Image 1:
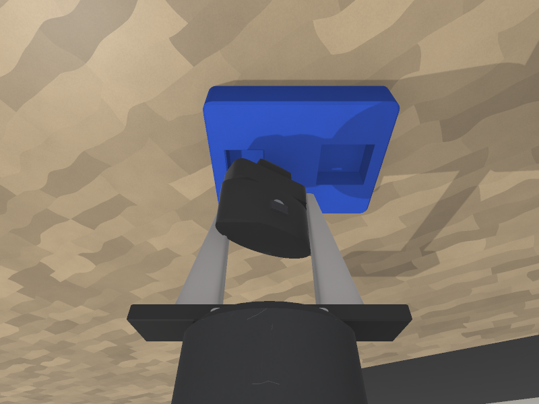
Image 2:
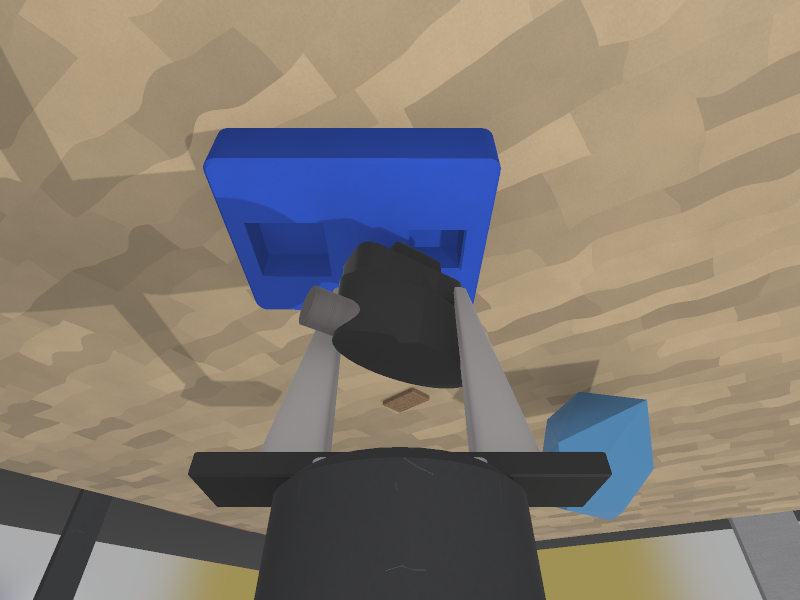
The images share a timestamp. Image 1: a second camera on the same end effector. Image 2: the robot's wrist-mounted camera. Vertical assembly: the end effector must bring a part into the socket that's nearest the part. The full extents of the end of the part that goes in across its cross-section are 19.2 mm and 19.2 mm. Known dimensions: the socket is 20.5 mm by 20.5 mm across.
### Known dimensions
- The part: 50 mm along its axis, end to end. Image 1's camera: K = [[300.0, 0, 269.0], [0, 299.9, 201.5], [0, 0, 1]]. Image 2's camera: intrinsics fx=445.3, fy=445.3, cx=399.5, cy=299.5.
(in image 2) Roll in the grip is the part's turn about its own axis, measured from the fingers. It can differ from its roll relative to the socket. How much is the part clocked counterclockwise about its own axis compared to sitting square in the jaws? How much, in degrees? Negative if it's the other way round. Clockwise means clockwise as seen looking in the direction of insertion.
-32
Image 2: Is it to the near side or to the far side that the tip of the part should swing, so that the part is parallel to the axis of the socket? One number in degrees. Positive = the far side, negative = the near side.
-3
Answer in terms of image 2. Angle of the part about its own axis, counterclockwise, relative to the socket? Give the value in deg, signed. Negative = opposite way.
-32
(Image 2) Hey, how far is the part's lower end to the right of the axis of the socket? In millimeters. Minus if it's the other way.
-12.1
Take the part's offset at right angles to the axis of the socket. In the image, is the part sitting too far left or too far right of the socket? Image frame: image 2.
Left
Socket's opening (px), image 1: (245, 165)
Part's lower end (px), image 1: (266, 168)
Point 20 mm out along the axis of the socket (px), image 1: (243, 189)
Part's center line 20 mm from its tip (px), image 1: (266, 193)
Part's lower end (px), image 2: (404, 255)
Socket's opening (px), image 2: (435, 251)
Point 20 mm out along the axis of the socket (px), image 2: (438, 290)
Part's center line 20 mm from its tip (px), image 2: (404, 292)
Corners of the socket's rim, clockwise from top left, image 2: (409, 231), (464, 231), (459, 269), (408, 269)
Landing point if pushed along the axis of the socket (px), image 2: (404, 251)
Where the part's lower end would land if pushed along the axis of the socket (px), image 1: (266, 165)
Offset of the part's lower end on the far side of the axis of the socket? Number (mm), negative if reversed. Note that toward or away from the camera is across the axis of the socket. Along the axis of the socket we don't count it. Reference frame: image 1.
-0.9
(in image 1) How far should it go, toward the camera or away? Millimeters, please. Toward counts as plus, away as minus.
-0.9 mm
